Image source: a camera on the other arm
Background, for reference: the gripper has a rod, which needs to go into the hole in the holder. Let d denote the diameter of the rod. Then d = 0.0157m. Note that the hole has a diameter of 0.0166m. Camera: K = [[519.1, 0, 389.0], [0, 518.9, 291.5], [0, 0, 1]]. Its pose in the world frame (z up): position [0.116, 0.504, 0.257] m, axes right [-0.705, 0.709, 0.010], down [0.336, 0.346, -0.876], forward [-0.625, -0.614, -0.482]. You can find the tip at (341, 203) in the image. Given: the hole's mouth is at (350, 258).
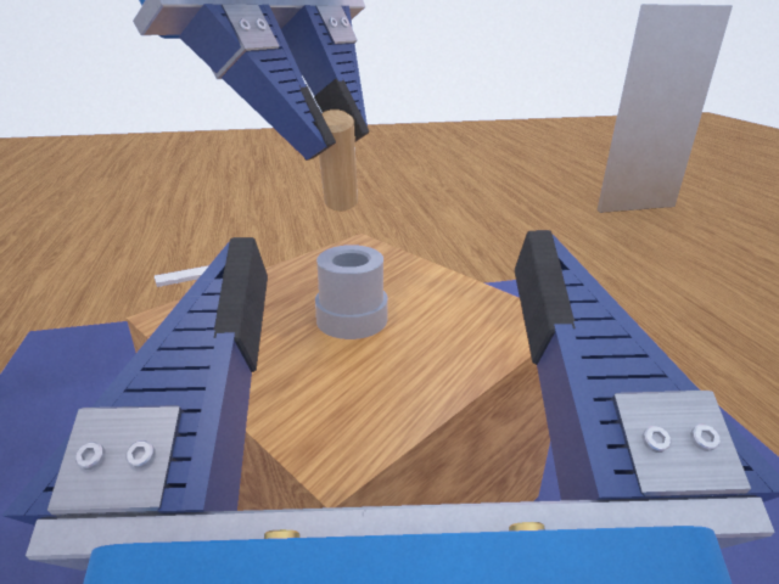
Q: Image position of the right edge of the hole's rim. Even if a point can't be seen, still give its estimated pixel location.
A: (368, 257)
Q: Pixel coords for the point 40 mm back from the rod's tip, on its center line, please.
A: (334, 126)
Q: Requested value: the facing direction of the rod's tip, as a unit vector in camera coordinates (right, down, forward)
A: [0.00, 0.66, 0.75]
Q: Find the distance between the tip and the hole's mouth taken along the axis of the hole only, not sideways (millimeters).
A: 19.2 mm
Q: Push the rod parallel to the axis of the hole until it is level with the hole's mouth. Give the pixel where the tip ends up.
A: (342, 241)
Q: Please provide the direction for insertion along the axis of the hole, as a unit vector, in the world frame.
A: [0.00, 0.00, -1.00]
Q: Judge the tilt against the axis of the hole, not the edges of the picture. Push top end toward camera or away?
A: away
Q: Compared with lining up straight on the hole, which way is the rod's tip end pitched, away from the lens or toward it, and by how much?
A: Away from the lens, 20°
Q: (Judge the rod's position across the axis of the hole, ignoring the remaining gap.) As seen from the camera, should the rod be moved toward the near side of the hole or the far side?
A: near
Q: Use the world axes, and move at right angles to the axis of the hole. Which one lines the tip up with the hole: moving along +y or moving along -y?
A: +y
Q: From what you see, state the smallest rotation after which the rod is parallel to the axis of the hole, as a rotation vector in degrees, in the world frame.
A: [14, -15, 0]
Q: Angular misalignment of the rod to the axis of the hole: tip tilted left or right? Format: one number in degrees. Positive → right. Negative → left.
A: 2
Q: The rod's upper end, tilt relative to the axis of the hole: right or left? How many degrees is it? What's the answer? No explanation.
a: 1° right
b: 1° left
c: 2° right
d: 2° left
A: d
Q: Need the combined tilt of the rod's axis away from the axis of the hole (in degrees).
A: 20°
